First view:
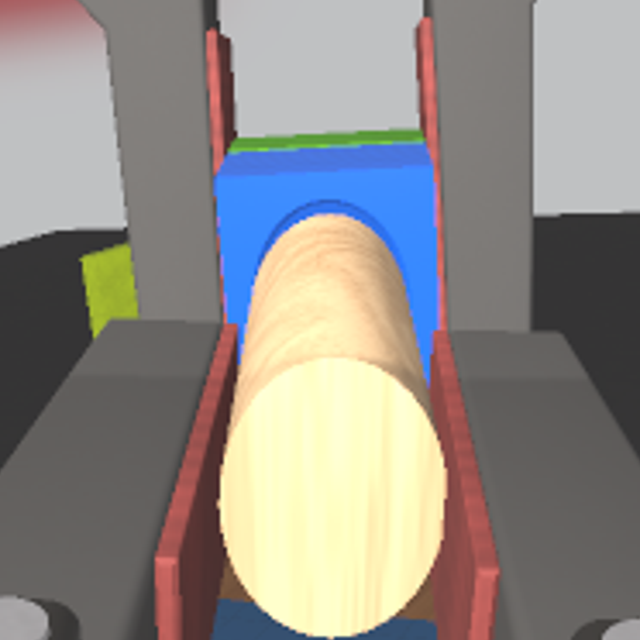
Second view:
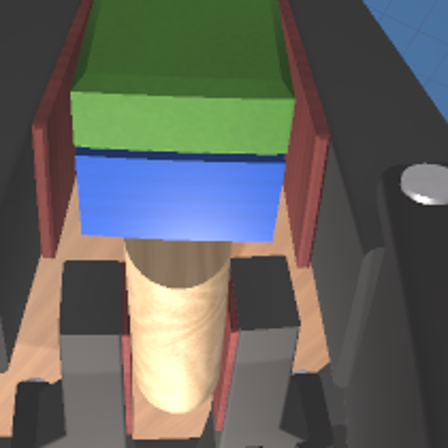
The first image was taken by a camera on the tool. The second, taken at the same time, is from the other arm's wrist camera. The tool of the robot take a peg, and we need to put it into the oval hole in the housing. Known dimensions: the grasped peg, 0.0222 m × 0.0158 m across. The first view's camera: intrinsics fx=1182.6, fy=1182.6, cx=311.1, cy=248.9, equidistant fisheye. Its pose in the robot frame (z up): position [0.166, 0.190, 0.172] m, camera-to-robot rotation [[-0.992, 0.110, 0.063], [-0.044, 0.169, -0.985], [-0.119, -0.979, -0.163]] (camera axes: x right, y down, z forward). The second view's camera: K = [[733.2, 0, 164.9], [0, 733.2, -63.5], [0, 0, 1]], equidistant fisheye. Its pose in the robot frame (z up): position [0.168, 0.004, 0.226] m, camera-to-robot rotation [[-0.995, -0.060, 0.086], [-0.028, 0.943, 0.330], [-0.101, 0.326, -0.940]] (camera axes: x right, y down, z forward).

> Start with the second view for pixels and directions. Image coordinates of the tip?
(177, 229)

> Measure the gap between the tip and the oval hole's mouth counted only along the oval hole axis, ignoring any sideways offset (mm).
12.2

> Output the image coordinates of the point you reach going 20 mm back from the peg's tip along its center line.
(177, 307)

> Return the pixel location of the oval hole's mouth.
(180, 158)

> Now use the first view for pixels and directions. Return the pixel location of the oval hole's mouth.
(331, 305)

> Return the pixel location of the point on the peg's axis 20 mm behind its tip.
(331, 404)

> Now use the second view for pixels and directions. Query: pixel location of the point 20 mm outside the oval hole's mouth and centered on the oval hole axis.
(176, 251)

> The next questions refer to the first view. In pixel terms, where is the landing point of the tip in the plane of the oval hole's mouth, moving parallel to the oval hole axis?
(331, 285)

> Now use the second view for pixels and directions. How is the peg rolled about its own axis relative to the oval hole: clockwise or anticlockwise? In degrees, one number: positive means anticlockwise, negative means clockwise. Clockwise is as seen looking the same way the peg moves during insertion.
-4

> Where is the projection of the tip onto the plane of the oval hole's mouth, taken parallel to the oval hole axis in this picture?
(180, 170)

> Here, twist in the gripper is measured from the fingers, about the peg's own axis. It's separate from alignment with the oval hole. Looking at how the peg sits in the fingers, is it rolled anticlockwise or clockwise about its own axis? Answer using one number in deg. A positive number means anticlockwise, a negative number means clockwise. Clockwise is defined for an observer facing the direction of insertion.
1

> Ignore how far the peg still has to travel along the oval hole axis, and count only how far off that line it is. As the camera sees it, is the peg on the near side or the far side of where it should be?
the near side

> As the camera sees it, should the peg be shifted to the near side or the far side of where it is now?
the far side

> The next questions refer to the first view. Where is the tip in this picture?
(329, 323)

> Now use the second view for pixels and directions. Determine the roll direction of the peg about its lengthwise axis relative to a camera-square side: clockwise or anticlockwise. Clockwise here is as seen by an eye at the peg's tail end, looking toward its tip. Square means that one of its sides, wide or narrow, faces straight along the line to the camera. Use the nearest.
clockwise

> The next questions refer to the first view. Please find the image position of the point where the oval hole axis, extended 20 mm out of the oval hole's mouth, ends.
(328, 374)

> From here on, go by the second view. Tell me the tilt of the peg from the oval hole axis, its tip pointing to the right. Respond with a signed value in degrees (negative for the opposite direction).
-1

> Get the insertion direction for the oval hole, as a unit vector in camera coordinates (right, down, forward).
[0.02, -0.90, -0.43]
